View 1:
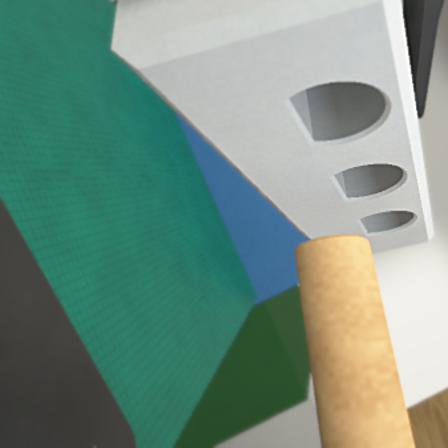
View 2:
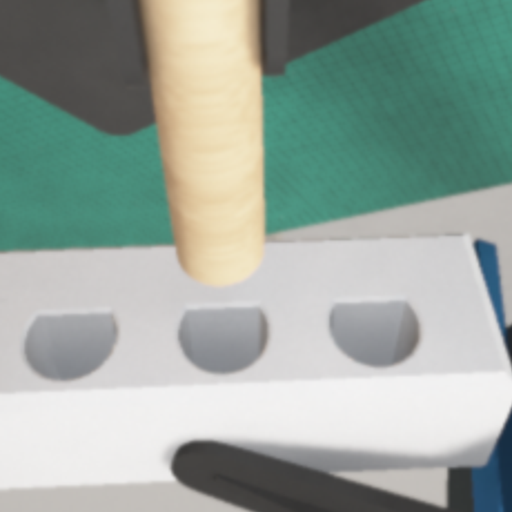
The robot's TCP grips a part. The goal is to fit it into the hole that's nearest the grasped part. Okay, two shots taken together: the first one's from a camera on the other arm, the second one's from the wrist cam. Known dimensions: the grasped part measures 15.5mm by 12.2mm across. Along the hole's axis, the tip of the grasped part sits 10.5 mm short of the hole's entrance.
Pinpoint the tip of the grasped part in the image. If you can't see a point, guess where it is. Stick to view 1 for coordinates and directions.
[327, 246]

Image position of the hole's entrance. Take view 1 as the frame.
[364, 184]

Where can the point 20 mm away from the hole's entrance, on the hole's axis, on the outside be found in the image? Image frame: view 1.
[385, 289]

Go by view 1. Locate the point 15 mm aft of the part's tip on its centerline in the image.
[342, 333]

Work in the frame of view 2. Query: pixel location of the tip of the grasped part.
[220, 250]

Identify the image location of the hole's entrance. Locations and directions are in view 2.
[223, 328]

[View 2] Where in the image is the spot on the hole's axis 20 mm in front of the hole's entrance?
[219, 259]

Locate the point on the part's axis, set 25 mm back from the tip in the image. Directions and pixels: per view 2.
[212, 153]

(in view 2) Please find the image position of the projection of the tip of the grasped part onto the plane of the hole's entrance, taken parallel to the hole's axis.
[222, 285]

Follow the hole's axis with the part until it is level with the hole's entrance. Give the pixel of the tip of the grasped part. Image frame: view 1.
[319, 194]

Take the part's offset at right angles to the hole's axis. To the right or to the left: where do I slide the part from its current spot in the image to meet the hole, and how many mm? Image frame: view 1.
To the right, 8.9 mm

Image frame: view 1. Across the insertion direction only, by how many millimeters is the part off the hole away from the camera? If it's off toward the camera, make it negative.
+1.4 mm

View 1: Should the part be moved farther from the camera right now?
No

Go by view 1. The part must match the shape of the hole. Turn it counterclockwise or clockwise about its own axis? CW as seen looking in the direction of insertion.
Clockwise

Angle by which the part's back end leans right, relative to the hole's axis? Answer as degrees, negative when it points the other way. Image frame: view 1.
2

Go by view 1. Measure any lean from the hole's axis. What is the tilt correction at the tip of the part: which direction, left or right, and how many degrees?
Right, 2°

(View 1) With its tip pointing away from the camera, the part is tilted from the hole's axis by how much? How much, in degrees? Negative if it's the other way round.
-1

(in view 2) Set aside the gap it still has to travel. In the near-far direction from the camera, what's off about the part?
It's too far from the camera.

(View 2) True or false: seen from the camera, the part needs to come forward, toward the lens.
True
